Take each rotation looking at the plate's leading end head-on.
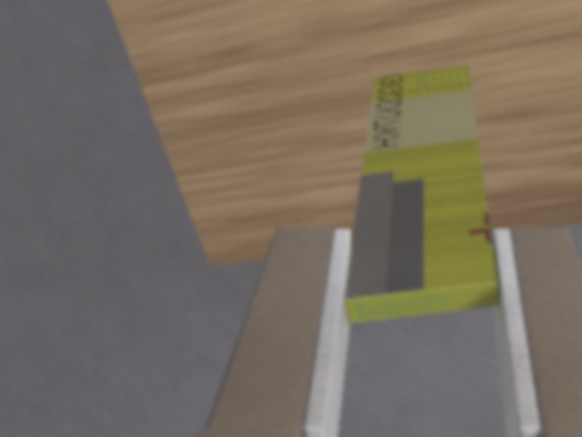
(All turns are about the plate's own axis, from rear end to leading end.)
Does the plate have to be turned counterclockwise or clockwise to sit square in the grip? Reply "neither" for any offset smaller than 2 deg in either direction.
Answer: counterclockwise
